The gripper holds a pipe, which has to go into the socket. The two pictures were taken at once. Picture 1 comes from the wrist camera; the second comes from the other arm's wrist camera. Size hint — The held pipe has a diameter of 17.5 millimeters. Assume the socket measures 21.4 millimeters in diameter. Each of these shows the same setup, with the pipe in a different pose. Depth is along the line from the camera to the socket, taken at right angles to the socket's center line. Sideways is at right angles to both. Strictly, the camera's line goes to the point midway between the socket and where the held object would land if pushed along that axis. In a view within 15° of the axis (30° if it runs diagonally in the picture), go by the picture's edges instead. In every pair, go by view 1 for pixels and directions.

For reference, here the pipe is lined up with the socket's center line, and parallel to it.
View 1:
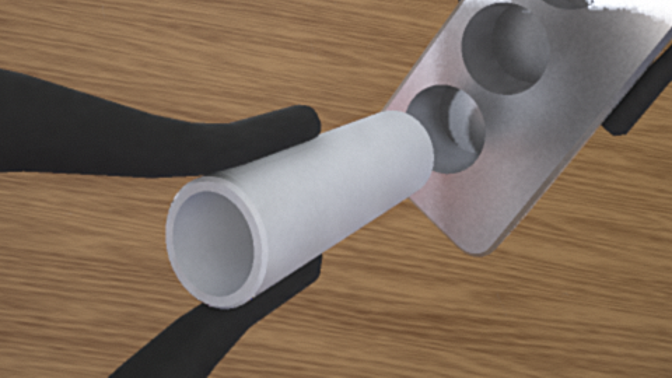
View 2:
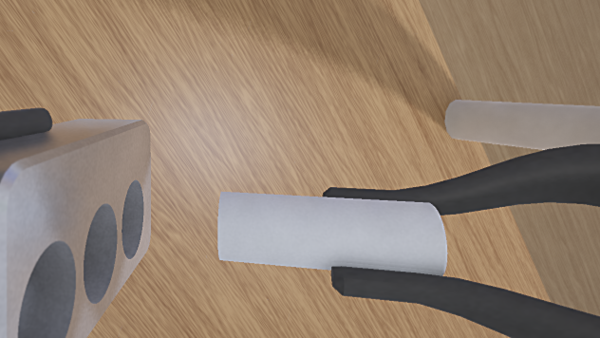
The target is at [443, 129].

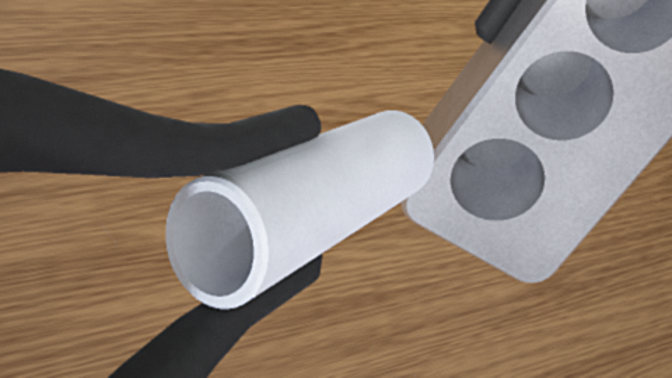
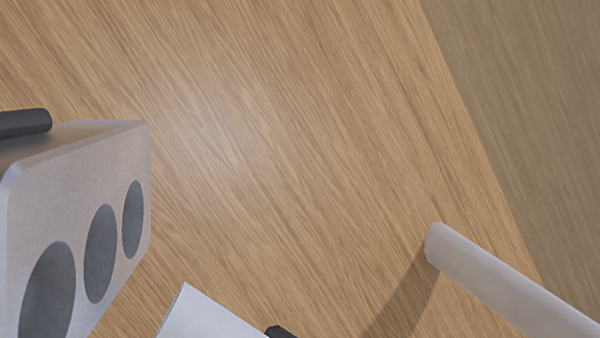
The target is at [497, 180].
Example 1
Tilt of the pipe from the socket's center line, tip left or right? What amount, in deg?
24° right
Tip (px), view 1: [394, 153]

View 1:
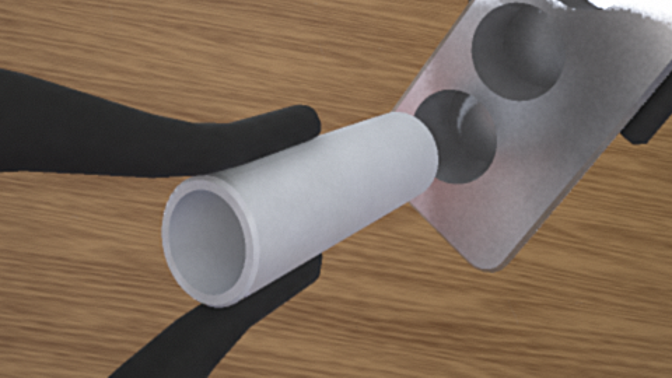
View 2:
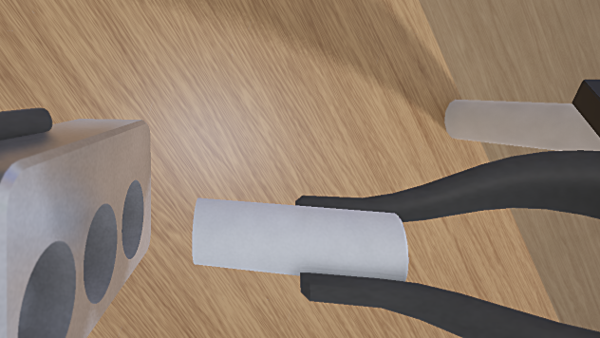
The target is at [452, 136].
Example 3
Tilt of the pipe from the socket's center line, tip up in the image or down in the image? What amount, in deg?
1° down
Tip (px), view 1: [399, 155]

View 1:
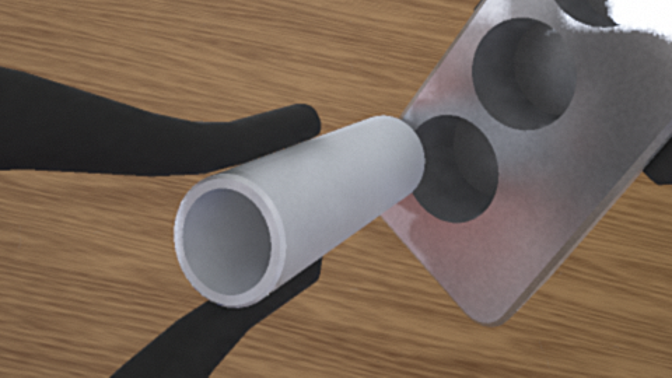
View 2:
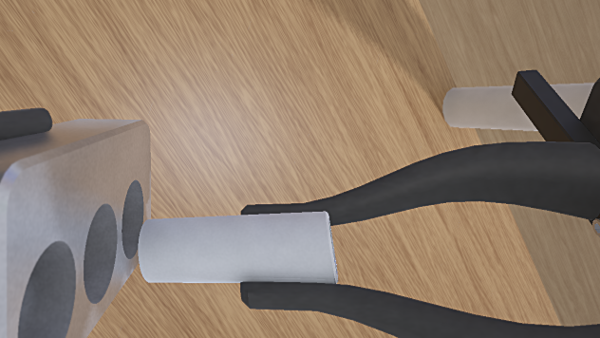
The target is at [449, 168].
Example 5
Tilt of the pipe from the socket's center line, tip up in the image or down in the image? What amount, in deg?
4° up
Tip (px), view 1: [384, 158]
